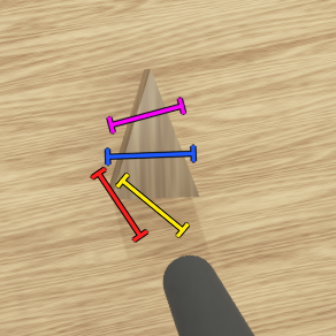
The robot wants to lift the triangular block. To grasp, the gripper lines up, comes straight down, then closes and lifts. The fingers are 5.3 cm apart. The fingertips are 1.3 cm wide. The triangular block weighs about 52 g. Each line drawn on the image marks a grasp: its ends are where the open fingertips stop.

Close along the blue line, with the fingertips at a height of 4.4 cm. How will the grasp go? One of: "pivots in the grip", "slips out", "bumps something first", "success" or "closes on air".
closes on air
